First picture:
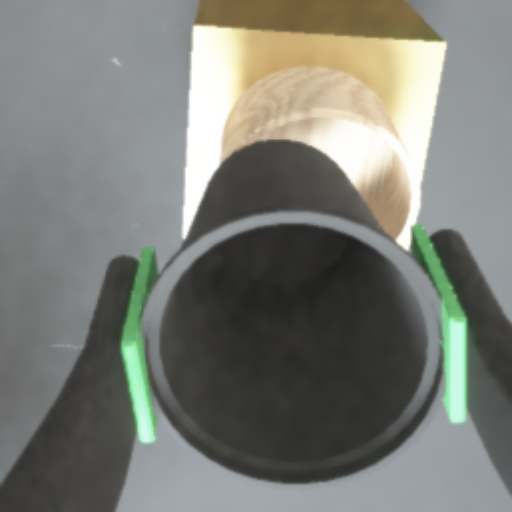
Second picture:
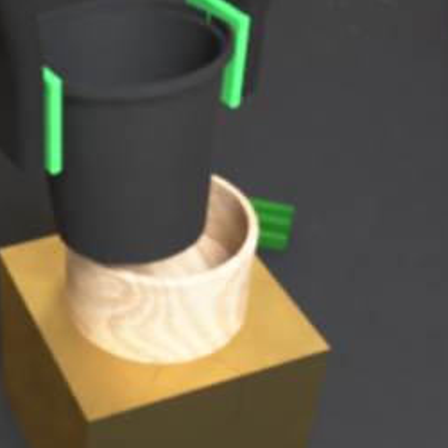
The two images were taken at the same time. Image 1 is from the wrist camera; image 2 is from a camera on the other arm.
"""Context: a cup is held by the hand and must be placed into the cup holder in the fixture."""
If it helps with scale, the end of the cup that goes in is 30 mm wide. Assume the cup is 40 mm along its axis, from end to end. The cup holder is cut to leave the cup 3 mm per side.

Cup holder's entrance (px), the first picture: (318, 201)
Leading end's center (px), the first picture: (279, 213)
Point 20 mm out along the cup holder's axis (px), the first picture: (332, 270)
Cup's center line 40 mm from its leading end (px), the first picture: (293, 357)
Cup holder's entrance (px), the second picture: (161, 218)
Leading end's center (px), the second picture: (130, 221)
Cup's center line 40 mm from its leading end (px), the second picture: (123, 38)
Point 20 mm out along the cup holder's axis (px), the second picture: (167, 139)
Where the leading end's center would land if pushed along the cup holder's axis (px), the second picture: (130, 231)
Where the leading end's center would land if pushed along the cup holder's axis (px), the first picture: (278, 205)

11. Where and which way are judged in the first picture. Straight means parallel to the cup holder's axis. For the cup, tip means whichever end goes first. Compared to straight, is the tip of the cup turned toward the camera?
No

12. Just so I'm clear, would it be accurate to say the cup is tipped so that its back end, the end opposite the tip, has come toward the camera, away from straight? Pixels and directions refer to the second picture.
No
